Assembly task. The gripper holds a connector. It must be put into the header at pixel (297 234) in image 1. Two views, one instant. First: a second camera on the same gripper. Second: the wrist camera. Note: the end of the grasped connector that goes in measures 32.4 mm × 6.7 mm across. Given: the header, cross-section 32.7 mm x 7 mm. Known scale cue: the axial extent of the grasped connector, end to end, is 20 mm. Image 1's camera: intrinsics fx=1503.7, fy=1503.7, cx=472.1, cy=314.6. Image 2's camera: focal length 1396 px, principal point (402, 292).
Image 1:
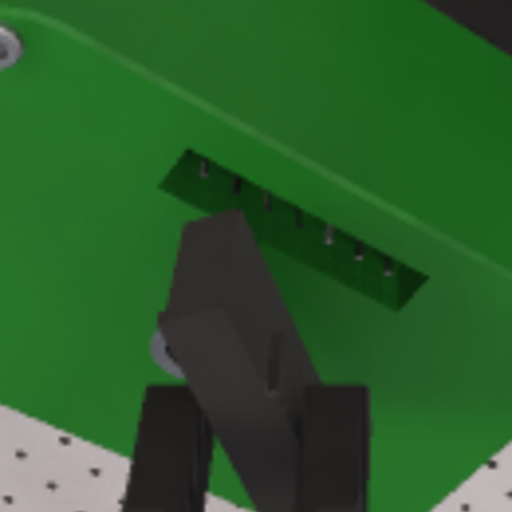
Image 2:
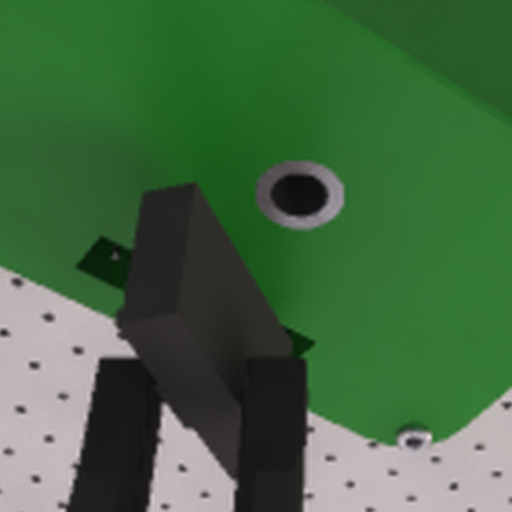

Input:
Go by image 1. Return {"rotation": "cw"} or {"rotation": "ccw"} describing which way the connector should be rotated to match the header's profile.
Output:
{"rotation": "ccw"}

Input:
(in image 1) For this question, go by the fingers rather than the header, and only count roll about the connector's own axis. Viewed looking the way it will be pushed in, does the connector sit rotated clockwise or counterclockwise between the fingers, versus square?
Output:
counterclockwise

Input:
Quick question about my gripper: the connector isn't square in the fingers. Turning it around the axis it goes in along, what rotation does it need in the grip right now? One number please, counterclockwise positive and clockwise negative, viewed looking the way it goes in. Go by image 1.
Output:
-18°

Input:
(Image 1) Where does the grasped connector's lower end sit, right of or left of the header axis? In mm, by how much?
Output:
Left, 2.6 mm

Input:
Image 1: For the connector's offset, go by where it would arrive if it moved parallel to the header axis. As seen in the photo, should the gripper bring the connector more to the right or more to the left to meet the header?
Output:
It should bring it more to the right.

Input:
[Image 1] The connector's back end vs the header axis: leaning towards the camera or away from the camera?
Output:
Towards

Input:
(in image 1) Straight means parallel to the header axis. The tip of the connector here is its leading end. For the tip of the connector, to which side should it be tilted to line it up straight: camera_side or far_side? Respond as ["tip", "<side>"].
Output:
["tip", "camera_side"]

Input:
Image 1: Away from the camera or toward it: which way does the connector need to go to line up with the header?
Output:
toward

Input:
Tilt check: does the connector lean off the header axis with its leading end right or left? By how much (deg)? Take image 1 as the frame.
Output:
0 degrees

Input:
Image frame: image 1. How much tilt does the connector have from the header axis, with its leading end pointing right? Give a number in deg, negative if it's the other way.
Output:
0
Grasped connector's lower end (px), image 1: (265, 323)
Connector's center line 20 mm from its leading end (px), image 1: (251, 435)
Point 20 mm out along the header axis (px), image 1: (284, 358)
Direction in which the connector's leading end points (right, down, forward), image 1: [-0.04, -0.59, 0.80]
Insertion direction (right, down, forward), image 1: [-0.01, -0.70, 0.72]
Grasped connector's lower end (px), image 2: (222, 270)
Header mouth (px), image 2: (198, 306)
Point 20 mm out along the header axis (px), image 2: (183, 422)
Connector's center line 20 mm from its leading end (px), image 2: (206, 404)
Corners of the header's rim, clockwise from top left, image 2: (100, 234), (316, 341), (287, 370), (74, 267)
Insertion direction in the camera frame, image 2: [-0.01, -0.70, 0.72]
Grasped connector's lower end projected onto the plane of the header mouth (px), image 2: (225, 247)
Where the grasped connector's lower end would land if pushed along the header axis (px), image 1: (268, 299)

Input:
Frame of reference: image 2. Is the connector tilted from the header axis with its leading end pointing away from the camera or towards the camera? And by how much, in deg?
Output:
Towards, 8 degrees

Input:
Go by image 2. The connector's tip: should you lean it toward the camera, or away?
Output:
away
